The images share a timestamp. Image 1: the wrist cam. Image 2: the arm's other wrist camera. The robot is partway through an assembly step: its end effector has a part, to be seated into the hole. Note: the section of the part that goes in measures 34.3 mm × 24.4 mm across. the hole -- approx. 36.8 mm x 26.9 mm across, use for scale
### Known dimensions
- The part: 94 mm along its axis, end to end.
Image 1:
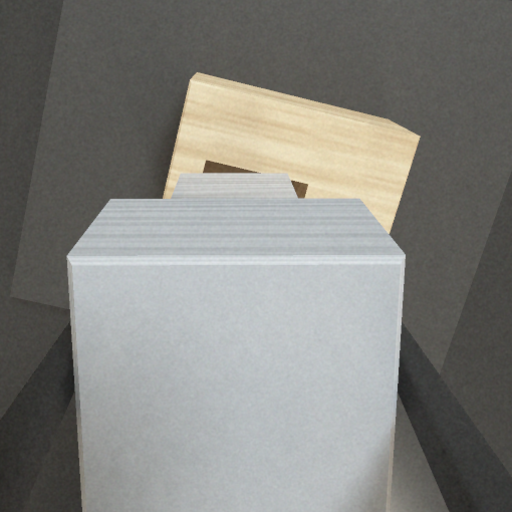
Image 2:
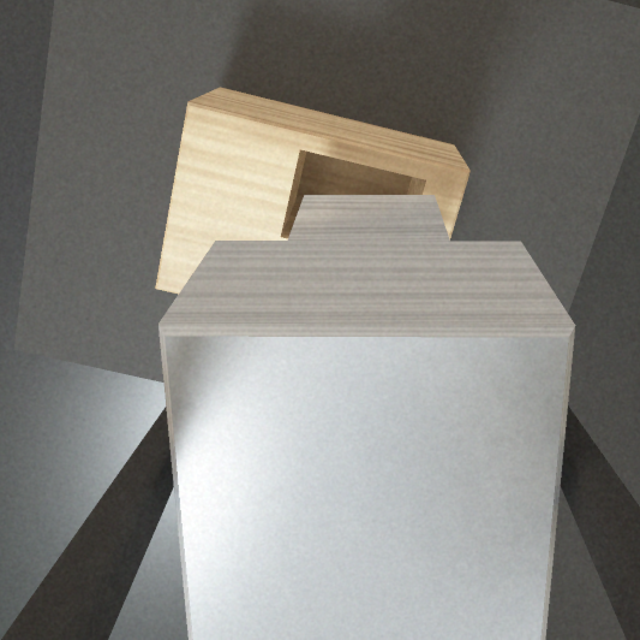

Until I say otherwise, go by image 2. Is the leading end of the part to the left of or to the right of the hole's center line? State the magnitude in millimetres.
right, 5 mm

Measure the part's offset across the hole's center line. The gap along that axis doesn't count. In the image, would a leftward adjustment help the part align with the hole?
Yes

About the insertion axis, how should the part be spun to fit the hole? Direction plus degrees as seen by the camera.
CW 13.9°

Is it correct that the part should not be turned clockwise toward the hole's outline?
No

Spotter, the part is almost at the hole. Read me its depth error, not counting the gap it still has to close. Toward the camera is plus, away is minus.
-4 mm

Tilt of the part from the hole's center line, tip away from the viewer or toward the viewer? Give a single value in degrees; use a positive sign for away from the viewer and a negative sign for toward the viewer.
-0.5
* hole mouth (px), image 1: x=248, y=208
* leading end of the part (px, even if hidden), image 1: x=234, y=208
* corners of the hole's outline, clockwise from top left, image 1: x=205, y=159, x=308, y=184, x=288, y=254, x=188, y=231
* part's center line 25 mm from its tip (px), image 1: x=234, y=236
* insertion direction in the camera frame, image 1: [-0.01, -0.18, 0.98]
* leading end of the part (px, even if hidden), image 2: x=369, y=236
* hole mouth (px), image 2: x=352, y=209
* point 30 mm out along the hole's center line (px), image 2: x=348, y=246
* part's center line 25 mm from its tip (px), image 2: x=369, y=274
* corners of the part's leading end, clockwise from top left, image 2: x=309, y=197, x=429, y=197, x=427, y=274, x=311, y=274
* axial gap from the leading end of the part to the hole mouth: 12 mm
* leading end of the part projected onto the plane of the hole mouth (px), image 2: x=369, y=222
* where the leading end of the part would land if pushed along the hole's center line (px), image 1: x=233, y=197
